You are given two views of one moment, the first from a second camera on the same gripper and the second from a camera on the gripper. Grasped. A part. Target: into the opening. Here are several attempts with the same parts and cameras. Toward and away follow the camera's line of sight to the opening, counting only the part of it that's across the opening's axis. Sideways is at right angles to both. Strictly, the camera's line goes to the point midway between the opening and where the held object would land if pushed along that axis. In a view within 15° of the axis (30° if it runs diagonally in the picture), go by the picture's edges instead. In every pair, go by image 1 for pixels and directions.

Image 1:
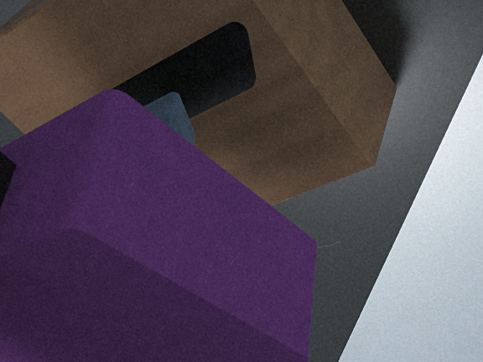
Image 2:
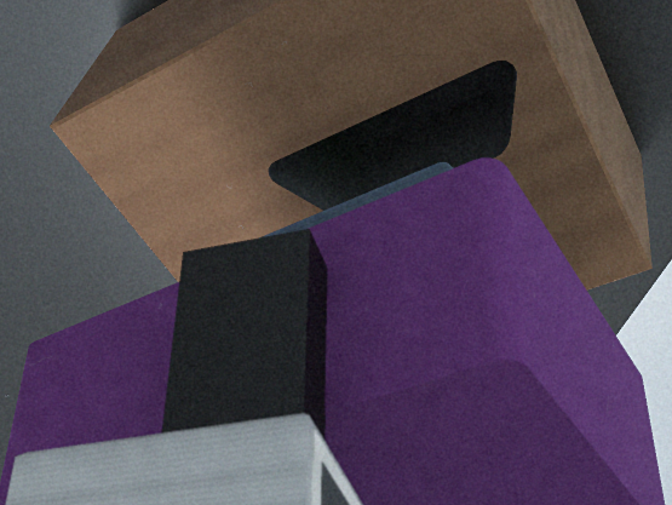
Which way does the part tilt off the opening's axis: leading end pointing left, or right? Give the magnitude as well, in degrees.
Left, 15 degrees
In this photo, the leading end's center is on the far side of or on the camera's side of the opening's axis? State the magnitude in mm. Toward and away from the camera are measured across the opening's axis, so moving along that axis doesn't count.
Far side, 4.8 mm
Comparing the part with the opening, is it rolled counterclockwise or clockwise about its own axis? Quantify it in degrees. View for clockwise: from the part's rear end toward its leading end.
0 degrees
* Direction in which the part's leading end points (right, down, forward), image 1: [0.00, -0.85, 0.53]

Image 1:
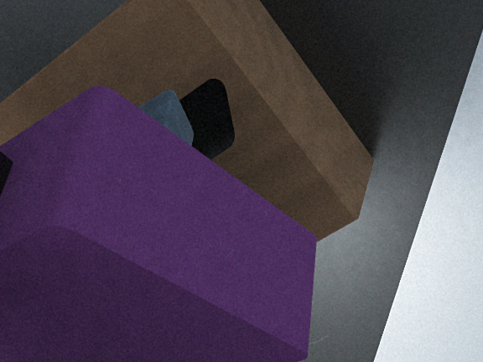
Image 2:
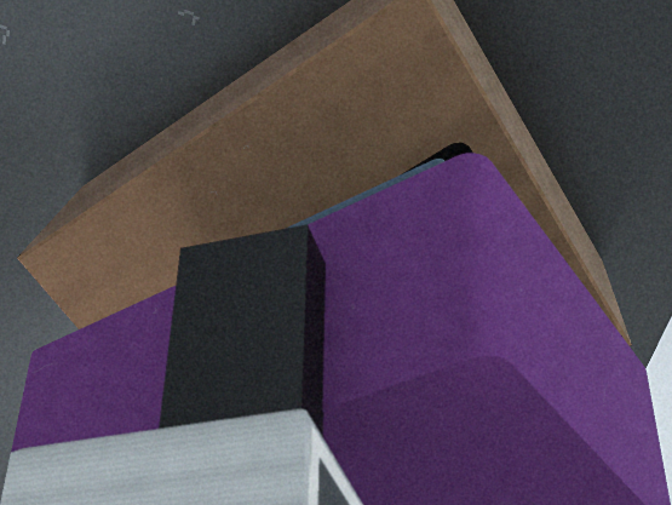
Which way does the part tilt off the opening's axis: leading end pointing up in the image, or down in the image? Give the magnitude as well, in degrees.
Up, 23 degrees
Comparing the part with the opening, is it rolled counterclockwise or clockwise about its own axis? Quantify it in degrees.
Clockwise, 1 degree
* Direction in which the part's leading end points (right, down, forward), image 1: [0.00, -0.85, 0.53]

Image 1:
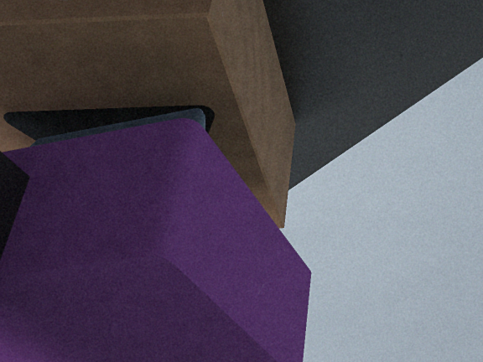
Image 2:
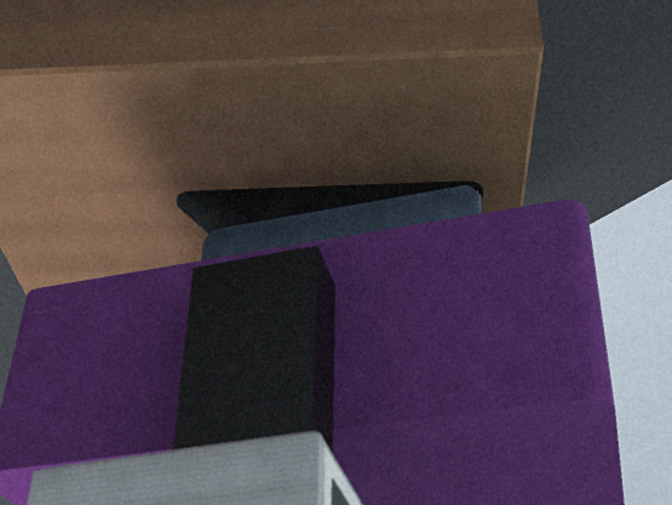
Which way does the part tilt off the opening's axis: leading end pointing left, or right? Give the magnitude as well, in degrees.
Right, 1 degree
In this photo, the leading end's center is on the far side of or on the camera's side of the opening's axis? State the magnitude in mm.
Far side, 0.3 mm
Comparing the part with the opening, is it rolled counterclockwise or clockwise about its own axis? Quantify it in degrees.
Counterclockwise, 12 degrees
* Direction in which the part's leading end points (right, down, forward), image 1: [0.01, -0.85, 0.52]

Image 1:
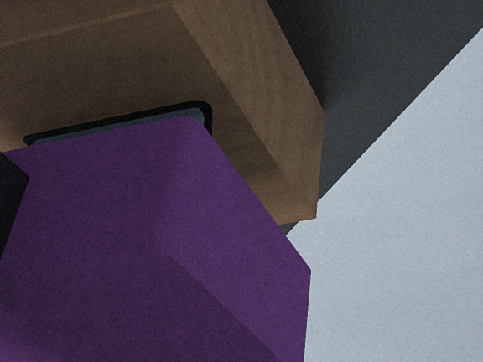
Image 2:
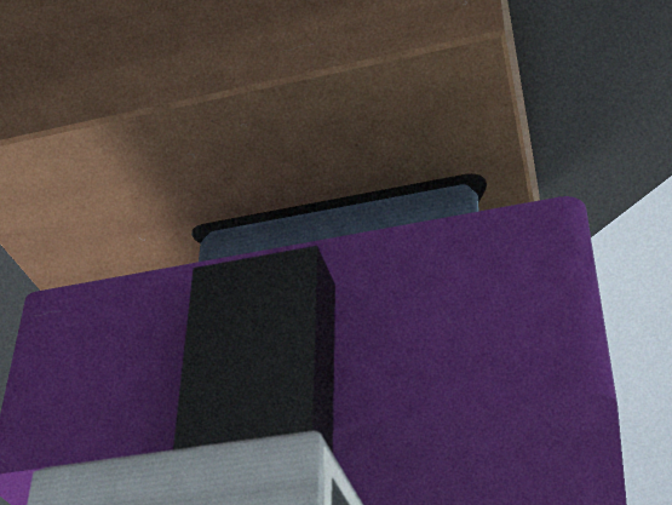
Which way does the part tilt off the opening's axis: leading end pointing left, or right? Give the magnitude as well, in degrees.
0 degrees
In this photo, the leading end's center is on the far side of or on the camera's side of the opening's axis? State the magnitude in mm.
0.0 mm
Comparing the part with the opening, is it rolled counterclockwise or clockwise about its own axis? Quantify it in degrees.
0 degrees
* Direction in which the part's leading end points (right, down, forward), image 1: [0.00, -0.85, 0.53]
